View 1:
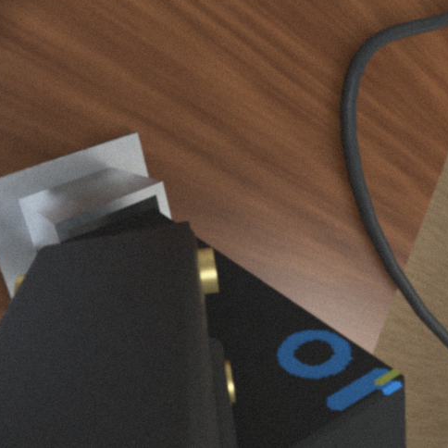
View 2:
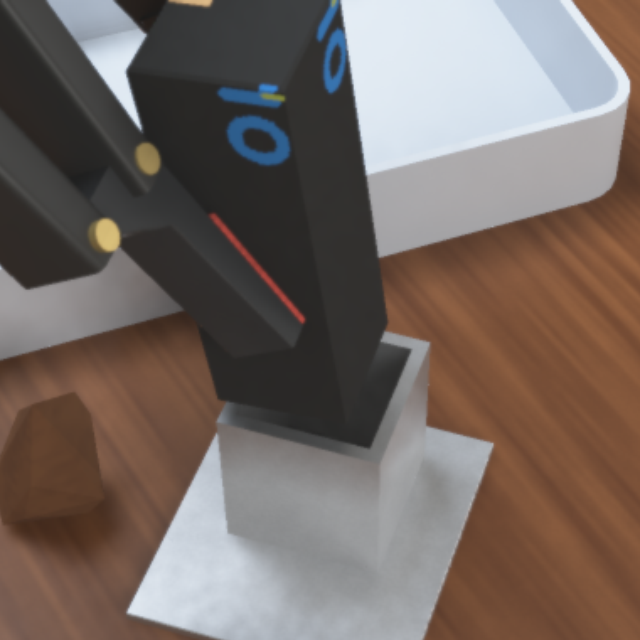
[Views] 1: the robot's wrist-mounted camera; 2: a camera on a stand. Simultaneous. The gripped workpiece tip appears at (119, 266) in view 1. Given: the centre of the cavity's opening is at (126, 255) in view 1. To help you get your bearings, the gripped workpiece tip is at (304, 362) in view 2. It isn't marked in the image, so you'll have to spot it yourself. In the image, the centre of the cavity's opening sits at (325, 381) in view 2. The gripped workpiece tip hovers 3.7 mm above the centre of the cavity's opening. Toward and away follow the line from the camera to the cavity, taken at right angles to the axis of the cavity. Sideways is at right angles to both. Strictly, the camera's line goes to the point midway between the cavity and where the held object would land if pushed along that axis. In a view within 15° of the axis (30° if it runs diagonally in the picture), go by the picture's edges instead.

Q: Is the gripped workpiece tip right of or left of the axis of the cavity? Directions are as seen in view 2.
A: Left
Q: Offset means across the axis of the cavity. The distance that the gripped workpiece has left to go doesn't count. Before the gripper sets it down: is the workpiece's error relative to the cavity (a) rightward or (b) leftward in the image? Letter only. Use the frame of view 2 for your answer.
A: b
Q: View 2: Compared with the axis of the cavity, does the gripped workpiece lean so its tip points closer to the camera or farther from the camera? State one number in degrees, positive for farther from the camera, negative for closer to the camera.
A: 1
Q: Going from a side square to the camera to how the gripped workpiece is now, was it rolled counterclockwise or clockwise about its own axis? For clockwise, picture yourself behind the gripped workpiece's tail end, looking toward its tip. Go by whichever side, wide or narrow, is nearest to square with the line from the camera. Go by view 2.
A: Clockwise
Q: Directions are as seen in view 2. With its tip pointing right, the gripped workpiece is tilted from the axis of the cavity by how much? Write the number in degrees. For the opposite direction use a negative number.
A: 7
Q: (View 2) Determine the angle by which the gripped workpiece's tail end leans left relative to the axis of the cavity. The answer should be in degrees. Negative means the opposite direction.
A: 7
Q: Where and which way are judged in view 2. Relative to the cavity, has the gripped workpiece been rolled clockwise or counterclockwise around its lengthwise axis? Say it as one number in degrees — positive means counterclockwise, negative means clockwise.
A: 0
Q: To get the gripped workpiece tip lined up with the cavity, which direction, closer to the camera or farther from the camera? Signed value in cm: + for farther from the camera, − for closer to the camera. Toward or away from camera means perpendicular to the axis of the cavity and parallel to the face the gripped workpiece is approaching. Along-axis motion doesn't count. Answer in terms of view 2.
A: -0.12
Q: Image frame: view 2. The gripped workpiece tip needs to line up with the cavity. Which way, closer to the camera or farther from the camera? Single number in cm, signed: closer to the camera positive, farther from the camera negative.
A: 0.12
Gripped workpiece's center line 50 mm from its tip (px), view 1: (226, 384)
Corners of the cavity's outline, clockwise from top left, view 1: (67, 230), (156, 194), (176, 277), (95, 318)
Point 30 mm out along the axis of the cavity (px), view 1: (189, 294)
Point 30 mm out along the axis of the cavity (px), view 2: (323, 261)
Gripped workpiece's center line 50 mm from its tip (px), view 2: (259, 152)
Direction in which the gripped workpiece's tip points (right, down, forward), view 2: [0.09, 0.59, 0.80]
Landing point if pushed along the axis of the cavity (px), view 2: (305, 376)
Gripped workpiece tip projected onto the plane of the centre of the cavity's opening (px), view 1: (113, 262)
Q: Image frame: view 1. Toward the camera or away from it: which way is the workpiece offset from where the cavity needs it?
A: Toward
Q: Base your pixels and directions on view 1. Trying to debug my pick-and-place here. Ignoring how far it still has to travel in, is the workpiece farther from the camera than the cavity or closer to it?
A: Closer
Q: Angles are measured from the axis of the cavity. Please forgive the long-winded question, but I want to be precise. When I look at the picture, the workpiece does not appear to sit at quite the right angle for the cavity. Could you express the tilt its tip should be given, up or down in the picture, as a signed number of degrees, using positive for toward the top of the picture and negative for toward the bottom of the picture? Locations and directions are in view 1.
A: -7°
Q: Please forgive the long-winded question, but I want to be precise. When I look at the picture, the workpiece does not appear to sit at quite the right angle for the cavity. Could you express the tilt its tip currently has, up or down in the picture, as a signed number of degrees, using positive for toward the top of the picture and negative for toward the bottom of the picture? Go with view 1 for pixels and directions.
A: +7°
